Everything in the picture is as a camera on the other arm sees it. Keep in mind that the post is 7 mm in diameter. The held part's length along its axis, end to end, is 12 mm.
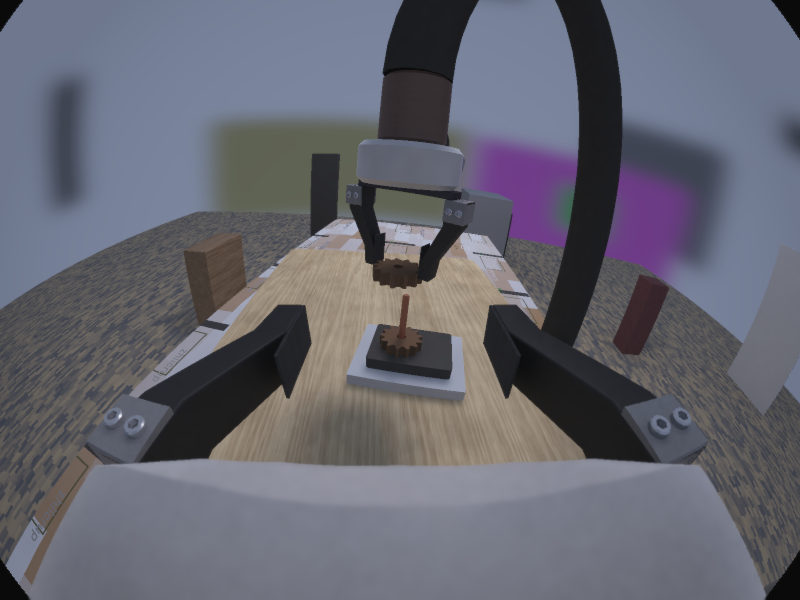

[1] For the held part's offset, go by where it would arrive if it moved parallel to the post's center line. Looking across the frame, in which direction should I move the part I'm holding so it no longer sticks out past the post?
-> To the right.

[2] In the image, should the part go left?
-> No

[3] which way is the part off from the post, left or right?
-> left

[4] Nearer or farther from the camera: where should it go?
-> farther

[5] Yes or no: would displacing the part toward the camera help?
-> No
